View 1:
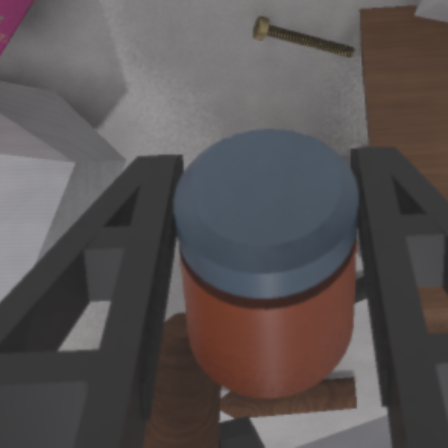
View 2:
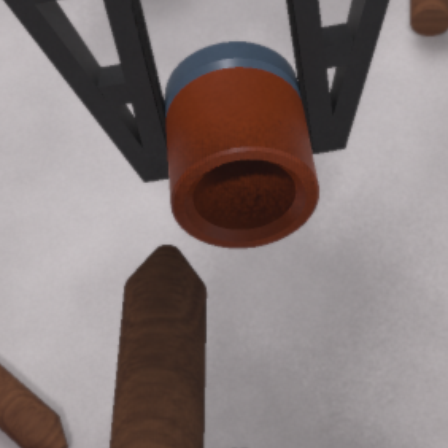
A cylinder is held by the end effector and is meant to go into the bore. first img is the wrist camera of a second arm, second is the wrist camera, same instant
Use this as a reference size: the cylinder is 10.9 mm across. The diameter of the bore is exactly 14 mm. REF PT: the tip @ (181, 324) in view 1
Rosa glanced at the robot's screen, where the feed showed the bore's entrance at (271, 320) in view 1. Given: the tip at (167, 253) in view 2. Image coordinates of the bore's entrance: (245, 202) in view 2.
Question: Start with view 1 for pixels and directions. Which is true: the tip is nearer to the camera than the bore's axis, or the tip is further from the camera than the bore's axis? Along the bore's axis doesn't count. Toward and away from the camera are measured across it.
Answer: further
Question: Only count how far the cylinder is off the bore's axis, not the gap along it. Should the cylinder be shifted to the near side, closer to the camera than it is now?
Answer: Yes
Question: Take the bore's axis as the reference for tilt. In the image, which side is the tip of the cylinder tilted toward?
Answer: Right
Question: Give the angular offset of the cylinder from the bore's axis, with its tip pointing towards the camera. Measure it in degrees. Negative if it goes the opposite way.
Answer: 0
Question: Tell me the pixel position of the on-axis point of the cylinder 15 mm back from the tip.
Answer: (180, 395)
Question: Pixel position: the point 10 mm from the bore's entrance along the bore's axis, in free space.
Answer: (273, 368)
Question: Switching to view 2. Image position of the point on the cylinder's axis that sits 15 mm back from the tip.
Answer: (162, 346)
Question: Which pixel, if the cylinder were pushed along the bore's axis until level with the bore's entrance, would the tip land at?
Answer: (166, 229)
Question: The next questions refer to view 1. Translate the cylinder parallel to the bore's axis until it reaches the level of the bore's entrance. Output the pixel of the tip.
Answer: (178, 303)
